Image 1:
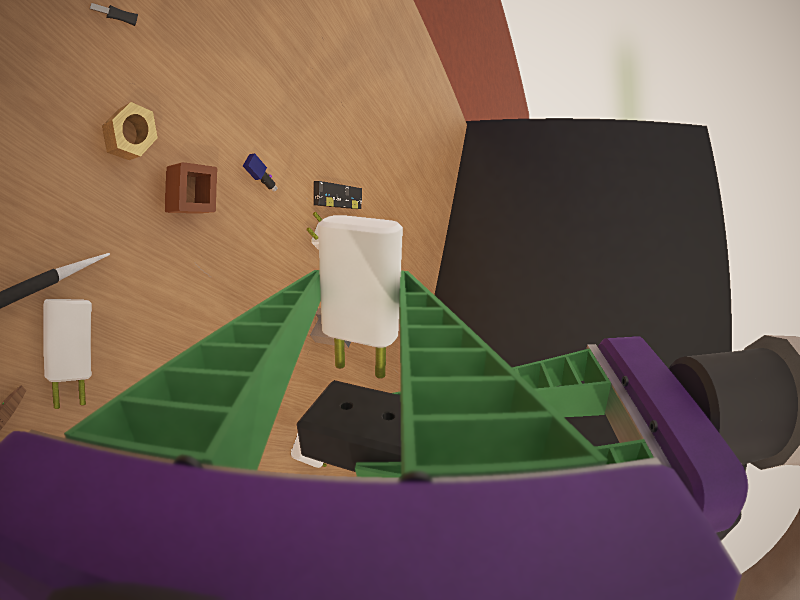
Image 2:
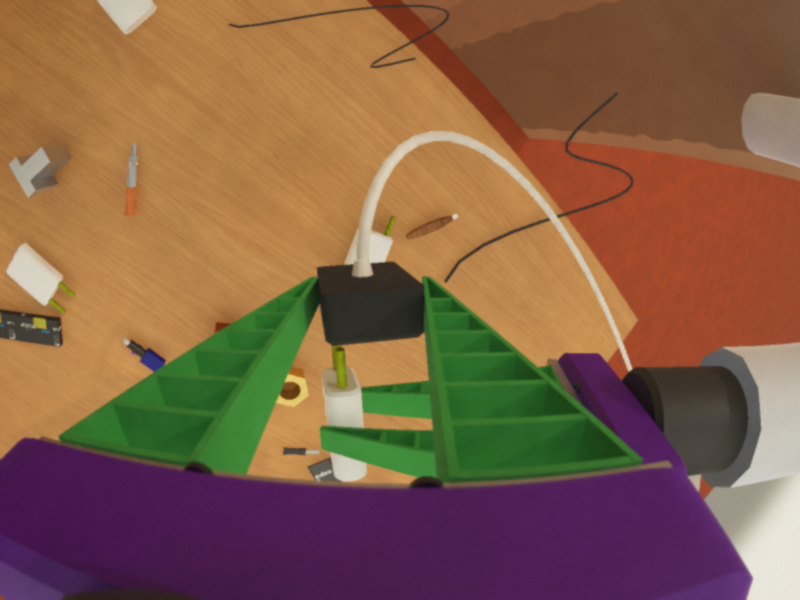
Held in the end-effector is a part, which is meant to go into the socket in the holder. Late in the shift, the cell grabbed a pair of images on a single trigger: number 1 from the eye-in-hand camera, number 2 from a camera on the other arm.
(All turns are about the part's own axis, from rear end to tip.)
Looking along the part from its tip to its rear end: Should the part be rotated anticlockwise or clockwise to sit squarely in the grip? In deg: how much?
20° clockwise
